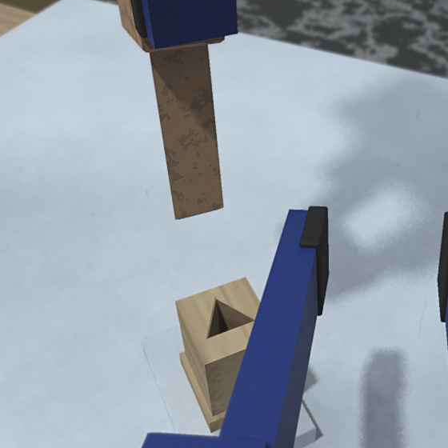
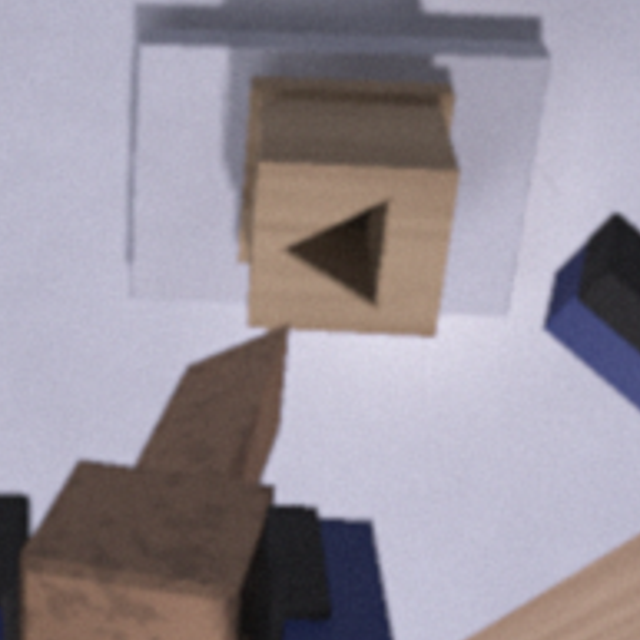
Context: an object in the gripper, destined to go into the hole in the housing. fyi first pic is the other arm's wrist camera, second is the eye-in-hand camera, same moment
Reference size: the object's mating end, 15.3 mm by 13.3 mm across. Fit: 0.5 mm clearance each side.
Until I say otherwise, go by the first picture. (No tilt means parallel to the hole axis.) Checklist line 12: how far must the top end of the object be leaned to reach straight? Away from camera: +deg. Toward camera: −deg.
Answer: -9°
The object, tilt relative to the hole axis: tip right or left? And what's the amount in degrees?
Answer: 0 deg
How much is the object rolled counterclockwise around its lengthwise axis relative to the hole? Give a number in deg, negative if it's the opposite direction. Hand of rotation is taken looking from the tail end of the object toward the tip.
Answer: 0
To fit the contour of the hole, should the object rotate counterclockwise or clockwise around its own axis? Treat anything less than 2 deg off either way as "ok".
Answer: ok
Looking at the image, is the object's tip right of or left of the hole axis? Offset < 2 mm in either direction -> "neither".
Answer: left
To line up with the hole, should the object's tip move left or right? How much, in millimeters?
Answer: 6 mm right
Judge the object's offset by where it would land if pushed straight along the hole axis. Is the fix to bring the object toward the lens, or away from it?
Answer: Toward the lens, 13 mm.
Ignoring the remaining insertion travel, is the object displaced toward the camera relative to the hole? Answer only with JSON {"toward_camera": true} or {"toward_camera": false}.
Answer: {"toward_camera": false}
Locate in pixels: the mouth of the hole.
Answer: [226, 318]
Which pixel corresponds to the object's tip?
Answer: [195, 208]
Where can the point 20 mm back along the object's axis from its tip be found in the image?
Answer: [188, 151]
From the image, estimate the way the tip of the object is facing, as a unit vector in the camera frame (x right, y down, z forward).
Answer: [-0.04, 0.81, 0.59]
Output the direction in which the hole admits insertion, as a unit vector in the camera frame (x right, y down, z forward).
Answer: [-0.07, 0.71, 0.70]
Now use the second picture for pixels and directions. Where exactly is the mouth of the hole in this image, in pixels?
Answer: [349, 252]
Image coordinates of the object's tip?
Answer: [253, 370]
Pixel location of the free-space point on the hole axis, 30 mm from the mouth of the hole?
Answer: [357, 331]
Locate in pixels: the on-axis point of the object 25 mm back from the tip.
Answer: [219, 446]
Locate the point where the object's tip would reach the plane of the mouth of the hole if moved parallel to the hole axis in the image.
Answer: [257, 260]
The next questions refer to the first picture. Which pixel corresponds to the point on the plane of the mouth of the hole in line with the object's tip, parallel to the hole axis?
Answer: [206, 292]
